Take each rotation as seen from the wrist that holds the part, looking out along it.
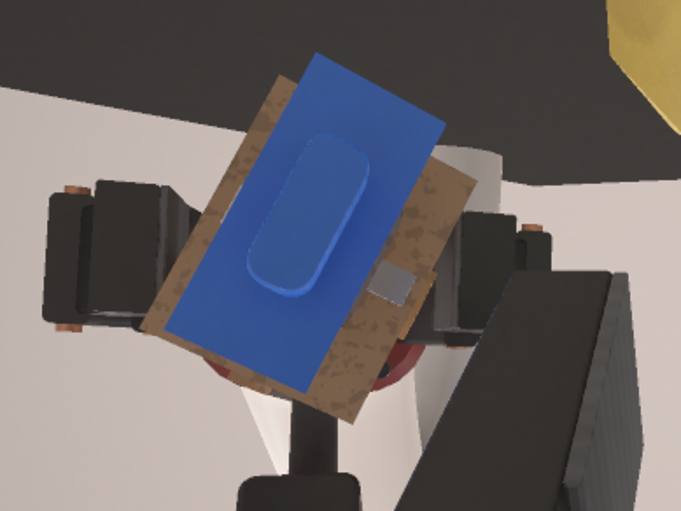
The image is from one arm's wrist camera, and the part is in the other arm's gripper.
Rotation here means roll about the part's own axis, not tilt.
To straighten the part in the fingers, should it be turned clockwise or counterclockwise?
Clockwise
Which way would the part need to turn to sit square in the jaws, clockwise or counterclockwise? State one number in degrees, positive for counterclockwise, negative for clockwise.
-23.6
